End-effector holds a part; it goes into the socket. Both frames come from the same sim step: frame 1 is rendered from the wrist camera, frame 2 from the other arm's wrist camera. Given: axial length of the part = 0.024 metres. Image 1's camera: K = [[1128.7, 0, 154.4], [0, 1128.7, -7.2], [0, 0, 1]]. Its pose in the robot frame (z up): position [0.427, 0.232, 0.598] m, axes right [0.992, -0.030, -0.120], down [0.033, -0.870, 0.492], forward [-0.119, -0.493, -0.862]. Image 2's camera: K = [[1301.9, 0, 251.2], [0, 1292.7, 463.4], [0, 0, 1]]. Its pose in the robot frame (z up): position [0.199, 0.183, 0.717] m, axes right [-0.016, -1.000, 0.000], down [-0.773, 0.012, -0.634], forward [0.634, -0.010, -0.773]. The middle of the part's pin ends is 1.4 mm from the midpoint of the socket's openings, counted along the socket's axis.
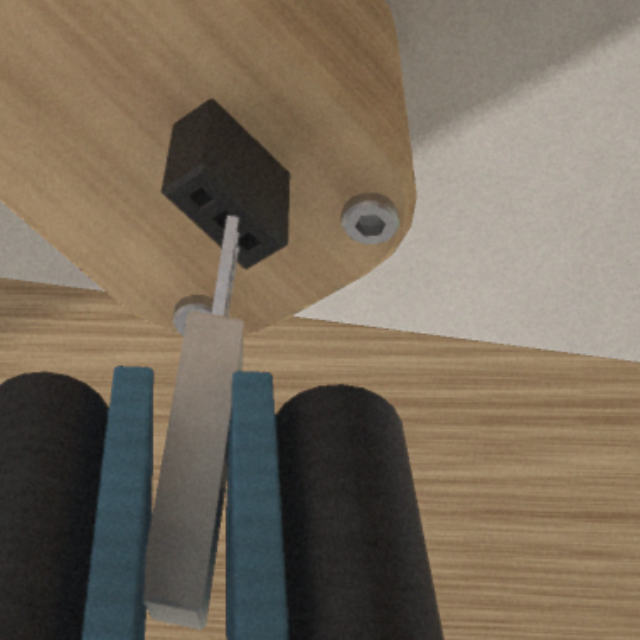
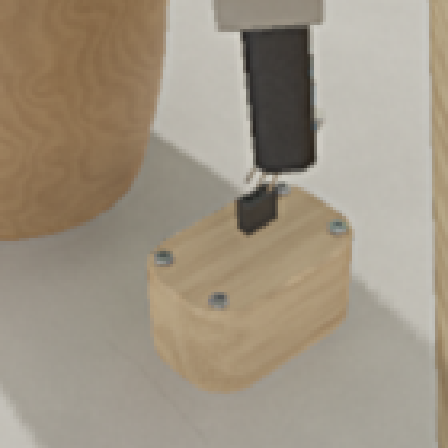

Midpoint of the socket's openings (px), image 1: (224, 221)
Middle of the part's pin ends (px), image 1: (233, 234)
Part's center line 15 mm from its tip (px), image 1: (198, 458)
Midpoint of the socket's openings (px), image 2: (257, 193)
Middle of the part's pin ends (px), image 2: (256, 186)
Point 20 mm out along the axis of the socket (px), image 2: (257, 116)
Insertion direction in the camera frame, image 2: [0.00, 0.63, 0.77]
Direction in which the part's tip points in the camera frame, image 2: [-0.42, 0.51, 0.75]
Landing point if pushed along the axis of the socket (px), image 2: (256, 191)
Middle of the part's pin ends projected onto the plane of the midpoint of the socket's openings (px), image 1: (234, 220)

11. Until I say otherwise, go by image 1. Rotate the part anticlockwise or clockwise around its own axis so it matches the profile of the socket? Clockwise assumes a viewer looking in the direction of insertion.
Anticlockwise

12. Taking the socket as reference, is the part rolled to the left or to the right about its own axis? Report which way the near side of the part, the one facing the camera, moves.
Right

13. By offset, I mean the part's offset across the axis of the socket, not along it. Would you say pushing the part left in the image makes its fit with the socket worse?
No

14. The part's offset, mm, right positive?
0.7 mm

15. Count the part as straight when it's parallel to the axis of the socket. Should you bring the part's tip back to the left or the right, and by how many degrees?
The left, 3°

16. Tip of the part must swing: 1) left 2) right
1

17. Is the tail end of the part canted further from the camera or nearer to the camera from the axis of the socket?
Further

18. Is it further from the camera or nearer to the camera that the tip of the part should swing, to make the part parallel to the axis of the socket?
Further
